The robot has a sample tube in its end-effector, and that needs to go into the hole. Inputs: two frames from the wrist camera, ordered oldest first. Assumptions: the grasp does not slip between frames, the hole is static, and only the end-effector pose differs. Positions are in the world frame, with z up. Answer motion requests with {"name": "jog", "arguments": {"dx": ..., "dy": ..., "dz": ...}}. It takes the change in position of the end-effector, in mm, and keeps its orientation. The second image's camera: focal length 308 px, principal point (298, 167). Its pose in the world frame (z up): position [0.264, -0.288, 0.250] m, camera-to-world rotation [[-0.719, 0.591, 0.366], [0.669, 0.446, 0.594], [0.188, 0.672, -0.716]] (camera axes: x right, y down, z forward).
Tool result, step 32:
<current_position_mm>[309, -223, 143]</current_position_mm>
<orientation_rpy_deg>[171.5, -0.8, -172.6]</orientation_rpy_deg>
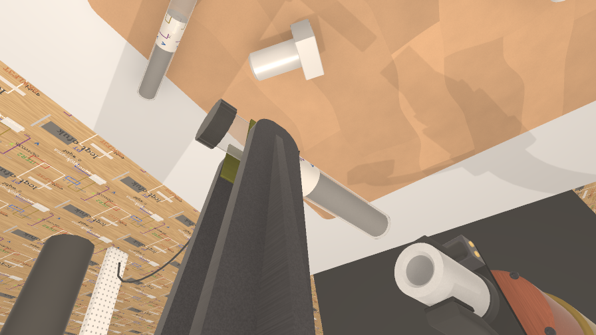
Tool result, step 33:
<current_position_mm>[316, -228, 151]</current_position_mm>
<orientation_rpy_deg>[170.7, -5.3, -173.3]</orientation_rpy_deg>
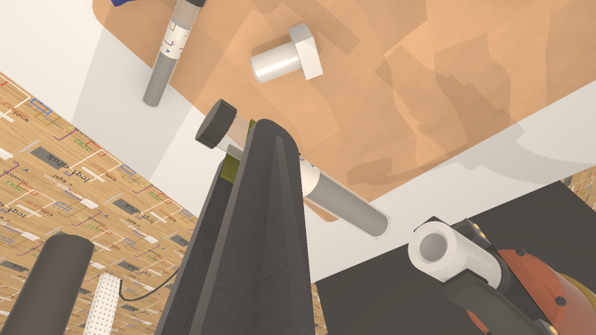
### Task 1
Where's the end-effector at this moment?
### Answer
[316, -228, 151]
